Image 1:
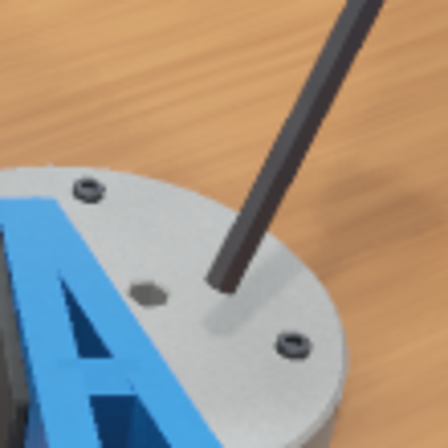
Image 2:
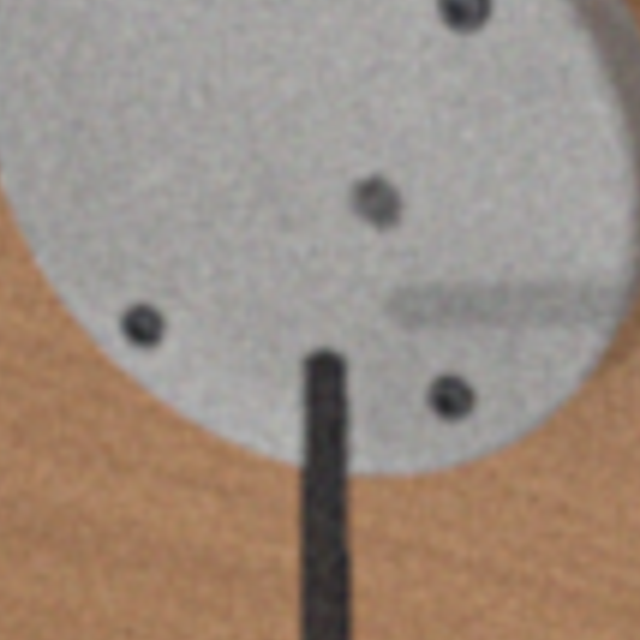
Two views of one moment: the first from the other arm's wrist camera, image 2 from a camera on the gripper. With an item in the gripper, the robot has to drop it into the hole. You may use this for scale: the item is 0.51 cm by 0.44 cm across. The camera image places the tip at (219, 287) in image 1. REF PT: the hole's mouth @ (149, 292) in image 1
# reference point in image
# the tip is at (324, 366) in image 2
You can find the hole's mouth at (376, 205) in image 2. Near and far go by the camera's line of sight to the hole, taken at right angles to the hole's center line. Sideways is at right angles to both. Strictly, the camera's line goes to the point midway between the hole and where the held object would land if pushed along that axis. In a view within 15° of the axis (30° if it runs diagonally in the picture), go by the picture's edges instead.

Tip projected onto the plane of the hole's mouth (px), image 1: (207, 345)
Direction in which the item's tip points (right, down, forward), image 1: [-0.39, 0.88, 0.26]
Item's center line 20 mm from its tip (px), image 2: (325, 486)
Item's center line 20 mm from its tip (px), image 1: (284, 160)
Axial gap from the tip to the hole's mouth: 10.3 mm
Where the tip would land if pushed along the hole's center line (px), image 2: (366, 317)
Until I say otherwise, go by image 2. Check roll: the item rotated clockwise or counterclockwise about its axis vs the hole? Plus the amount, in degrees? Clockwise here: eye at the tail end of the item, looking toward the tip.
Hard to tell from this view: somewhere between 18 deg clockwise and 15 deg counterclockwise. I'd look again from closer, or from another side.
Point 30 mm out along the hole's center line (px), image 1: (179, 119)
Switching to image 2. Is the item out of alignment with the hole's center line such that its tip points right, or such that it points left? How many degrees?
20 deg left
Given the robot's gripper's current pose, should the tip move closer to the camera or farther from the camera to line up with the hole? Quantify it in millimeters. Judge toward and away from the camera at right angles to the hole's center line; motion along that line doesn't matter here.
11.2 mm closer
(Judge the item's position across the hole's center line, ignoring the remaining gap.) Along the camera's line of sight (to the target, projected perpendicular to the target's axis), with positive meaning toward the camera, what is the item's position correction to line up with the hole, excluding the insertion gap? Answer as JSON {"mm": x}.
{"mm": 11.2}
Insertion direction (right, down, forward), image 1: [-0.06, 0.86, 0.51]
